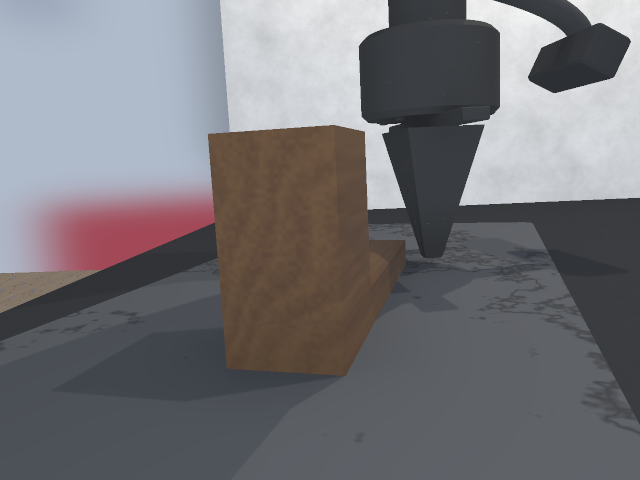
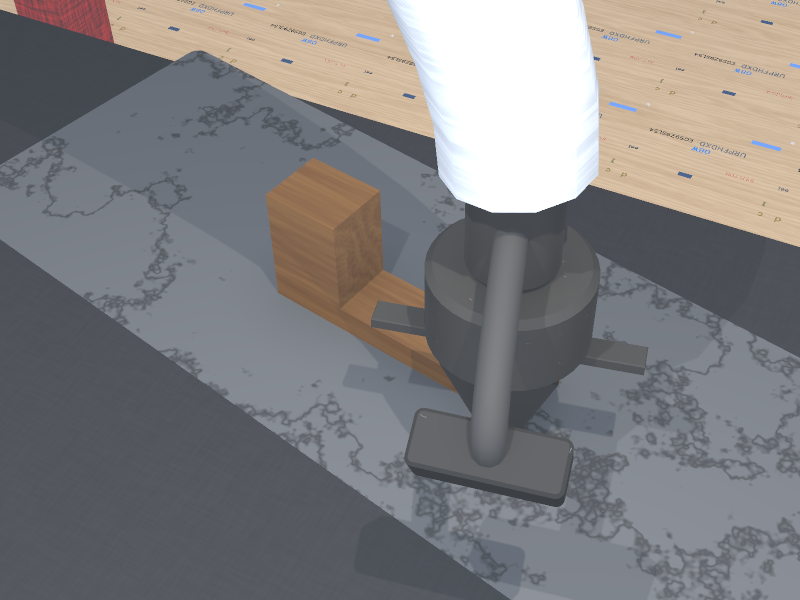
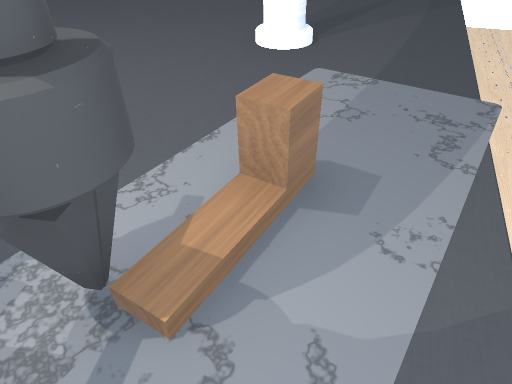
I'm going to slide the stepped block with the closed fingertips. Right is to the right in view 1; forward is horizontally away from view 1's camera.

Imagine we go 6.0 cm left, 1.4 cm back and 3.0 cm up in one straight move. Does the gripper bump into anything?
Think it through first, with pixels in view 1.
Path of the gripper's tip: [431, 256] to [326, 213]
Height above the table: 0.5 cm to 3.5 cm
After 1.0 cm, a finger hits the stepped block at [404, 240].
Answer: Yes.
